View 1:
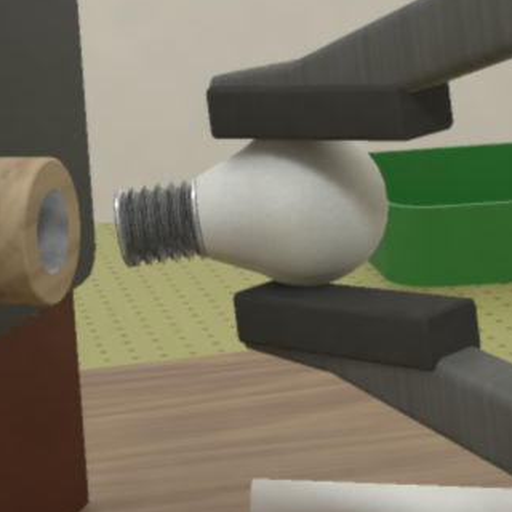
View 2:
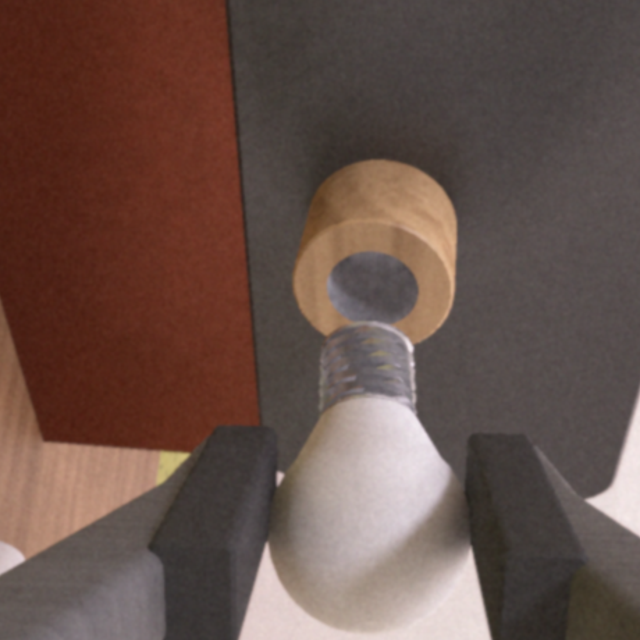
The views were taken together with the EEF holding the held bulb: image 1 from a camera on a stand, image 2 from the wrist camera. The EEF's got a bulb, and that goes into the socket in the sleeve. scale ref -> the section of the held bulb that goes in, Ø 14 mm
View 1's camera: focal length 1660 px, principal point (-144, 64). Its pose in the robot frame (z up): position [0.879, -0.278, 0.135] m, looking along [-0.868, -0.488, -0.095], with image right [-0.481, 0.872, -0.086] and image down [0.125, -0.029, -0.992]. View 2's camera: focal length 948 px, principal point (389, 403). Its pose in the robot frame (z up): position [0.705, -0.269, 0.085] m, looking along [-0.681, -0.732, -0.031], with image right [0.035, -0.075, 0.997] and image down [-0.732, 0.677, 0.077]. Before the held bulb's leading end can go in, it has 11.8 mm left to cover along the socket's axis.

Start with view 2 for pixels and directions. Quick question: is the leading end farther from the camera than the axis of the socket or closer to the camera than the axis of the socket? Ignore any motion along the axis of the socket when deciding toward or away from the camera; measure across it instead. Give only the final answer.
Farther

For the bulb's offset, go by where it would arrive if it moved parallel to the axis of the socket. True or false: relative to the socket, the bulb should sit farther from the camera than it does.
False

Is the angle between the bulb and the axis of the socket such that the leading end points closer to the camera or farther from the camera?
Closer

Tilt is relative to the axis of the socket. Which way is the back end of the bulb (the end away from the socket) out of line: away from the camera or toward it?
Away from the camera

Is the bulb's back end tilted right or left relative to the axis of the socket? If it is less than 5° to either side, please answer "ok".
Right

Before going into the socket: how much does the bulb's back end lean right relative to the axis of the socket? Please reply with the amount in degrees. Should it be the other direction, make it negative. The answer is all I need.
7

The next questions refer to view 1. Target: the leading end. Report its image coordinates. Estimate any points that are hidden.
(122, 228)

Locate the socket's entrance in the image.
(53, 231)

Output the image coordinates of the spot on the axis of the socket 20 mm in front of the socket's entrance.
(164, 233)

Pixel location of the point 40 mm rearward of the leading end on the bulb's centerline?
(363, 196)

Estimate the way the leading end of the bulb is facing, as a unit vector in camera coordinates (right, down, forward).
[-0.94, 0.16, 0.30]

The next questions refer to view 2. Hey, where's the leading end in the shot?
(366, 348)

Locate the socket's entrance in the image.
(372, 290)

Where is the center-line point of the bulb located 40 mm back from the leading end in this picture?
(370, 599)

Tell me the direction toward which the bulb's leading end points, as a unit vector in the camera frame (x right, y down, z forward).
[-0.03, -0.82, 0.57]

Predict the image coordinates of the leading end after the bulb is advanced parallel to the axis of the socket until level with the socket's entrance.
(373, 301)

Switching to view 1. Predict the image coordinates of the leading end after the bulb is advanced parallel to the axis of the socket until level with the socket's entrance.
(57, 227)

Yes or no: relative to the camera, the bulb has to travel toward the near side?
Yes

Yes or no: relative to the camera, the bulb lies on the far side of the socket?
Yes
